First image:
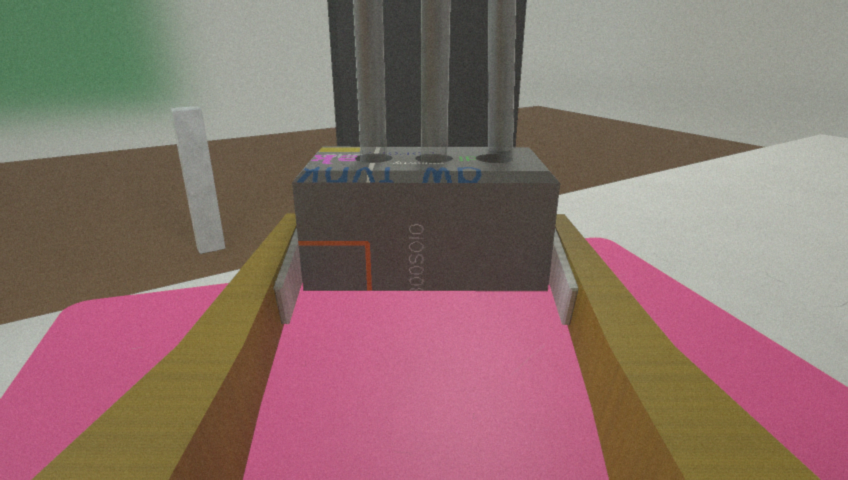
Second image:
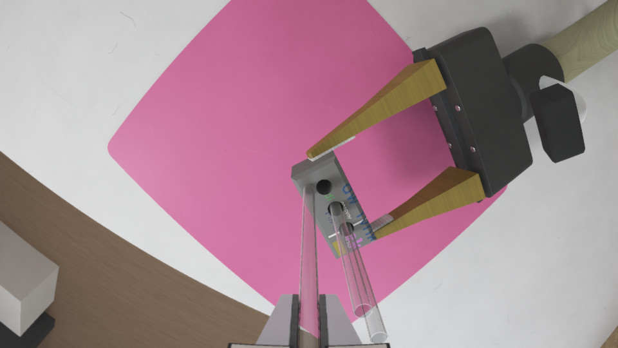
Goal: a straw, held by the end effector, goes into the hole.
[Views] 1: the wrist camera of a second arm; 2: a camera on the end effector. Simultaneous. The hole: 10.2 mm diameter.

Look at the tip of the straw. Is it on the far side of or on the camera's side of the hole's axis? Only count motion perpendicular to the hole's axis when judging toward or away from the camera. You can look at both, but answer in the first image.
far side
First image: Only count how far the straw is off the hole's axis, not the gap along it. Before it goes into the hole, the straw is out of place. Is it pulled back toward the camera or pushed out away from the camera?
Pushed out
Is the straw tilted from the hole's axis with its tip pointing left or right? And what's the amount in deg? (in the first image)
right, 2.9°
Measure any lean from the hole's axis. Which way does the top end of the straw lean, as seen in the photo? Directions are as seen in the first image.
Left
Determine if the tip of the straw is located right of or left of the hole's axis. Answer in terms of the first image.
right
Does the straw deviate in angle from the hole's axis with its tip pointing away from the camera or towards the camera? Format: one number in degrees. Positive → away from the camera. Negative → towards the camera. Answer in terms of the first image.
-2.5
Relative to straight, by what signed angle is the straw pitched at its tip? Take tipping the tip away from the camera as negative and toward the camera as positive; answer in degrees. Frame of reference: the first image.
+2.5°
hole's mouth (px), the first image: (494, 158)
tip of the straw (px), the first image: (500, 149)
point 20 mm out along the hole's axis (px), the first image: (498, 80)
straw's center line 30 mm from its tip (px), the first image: (501, 36)
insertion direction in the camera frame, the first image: [0.00, 0.92, 0.39]
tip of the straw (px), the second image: (309, 189)
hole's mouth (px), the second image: (324, 187)
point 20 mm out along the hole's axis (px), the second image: (326, 197)
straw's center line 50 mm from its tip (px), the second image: (309, 227)
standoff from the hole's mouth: 0 mm
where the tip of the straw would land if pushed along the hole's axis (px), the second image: (308, 189)
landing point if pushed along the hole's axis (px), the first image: (500, 150)
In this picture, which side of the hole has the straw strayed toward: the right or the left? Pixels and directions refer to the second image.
It has strayed toward the left.
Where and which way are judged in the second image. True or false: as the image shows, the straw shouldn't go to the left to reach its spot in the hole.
True
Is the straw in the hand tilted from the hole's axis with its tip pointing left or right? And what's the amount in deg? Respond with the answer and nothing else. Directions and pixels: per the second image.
right, 2.0°
